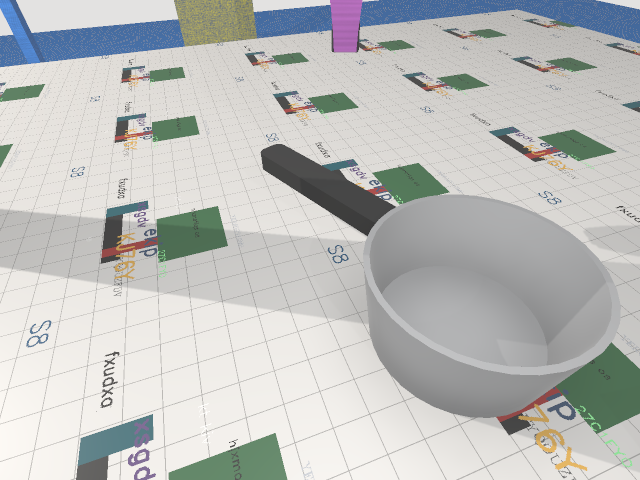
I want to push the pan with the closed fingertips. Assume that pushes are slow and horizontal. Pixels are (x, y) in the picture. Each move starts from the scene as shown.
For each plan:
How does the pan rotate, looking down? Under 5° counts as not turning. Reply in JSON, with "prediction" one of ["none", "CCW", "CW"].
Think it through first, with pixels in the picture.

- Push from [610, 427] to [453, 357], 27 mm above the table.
Center of mass: [451, 297]
Looking along the push, its line passes 42 mm left of the center of mass.
Pushing on the left turns it clockwise.
Answer: {"prediction": "CW"}

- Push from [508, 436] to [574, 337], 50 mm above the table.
Center of mass: [451, 297]
Looking along the push, its line passes 59 mm right of the center of mass.
Pushing on the right turns it counterclockwise.
Answer: {"prediction": "CCW"}
